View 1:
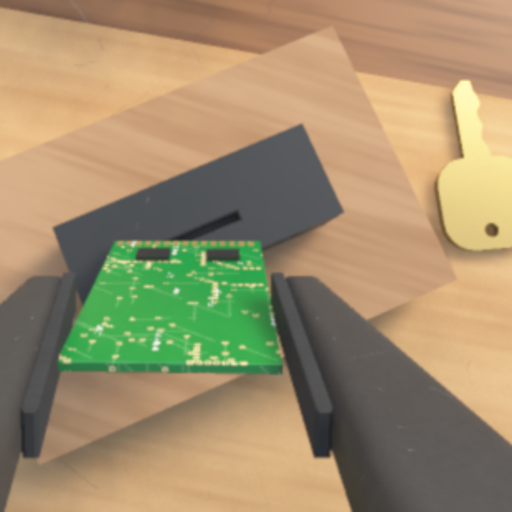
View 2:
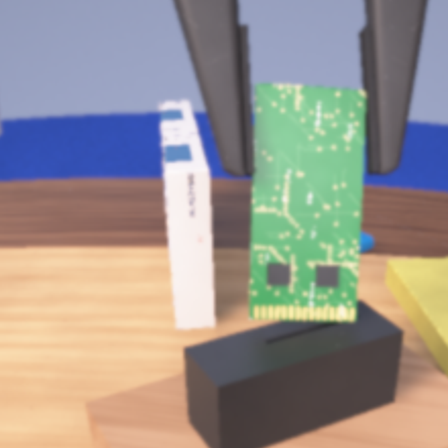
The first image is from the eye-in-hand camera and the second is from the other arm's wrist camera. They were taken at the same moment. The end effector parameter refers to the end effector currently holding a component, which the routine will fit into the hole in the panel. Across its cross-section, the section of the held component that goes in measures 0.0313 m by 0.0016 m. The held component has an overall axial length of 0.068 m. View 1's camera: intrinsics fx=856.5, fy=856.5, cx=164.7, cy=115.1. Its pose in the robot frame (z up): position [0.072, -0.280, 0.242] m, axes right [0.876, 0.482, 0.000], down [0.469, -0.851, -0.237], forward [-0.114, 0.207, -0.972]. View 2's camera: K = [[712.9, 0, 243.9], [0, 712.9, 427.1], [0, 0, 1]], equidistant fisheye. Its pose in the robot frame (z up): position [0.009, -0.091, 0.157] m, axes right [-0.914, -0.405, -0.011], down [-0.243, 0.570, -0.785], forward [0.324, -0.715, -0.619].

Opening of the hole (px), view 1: (172, 243)
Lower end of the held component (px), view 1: (187, 244)
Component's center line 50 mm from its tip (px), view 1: (175, 323)
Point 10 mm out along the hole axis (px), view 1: (173, 239)
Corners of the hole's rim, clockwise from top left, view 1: (104, 267), (236, 211), (240, 219), (107, 276)
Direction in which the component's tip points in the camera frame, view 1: [0.06, -0.10, 0.99]
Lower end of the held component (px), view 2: (302, 320)
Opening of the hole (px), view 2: (313, 328)
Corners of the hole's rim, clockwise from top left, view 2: (264, 339), (355, 314), (359, 317), (267, 343)
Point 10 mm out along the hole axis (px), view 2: (314, 298)
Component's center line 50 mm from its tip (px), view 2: (309, 147)
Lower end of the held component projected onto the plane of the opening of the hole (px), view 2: (302, 327)
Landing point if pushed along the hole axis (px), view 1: (187, 245)
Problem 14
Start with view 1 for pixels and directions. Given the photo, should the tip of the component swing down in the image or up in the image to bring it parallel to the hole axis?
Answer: Down
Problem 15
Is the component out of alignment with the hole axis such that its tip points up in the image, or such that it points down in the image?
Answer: Up
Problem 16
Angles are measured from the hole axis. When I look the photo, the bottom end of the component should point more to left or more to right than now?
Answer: left
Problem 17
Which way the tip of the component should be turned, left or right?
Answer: It should be turned to the left.
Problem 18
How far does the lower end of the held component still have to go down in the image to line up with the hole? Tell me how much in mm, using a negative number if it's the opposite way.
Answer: -0.4
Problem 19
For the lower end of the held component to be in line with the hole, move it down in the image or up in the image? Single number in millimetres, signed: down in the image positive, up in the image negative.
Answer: -0.4
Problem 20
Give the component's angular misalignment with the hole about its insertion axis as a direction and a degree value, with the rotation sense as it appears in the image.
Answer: clockwise 22.8 deg
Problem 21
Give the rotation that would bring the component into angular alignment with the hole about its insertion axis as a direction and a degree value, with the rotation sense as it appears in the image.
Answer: anticlockwise 22.8 deg
